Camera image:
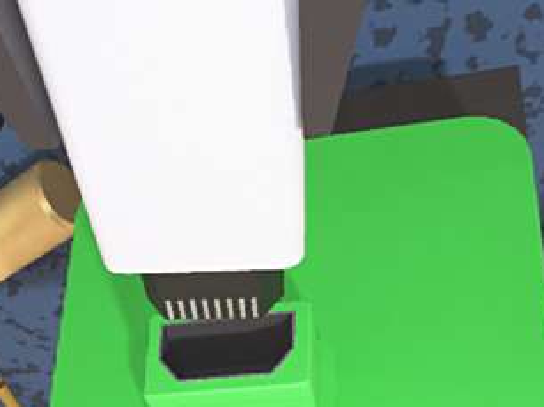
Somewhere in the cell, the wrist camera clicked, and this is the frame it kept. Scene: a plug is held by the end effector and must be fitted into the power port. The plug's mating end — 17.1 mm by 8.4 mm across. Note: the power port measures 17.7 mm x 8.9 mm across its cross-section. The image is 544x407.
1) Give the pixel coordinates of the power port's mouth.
x=225, y=347
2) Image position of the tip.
x=215, y=292
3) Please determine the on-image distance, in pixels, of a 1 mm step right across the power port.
7.6
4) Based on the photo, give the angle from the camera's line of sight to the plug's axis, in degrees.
39.2
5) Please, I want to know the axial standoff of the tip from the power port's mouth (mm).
8
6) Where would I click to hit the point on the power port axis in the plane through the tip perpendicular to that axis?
x=212, y=311
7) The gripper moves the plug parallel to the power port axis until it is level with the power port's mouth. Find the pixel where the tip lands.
x=228, y=329
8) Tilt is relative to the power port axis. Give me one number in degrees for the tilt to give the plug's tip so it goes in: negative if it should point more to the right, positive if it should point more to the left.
-6.6°
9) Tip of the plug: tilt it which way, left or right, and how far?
6.6° to the right
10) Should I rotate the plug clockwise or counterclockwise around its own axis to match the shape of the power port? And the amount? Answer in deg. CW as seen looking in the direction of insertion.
0.0 degrees
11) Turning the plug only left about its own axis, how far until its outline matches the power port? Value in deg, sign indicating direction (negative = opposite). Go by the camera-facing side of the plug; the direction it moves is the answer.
0.0
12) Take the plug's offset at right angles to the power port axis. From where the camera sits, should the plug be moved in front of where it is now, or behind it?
in front
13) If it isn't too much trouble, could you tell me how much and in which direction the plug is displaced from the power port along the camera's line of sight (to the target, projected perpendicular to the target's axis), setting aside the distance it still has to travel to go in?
3 mm away from the camera
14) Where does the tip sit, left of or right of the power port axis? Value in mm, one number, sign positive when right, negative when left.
1
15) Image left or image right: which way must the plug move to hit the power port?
Image left
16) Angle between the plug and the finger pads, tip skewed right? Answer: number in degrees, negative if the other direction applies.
0.0
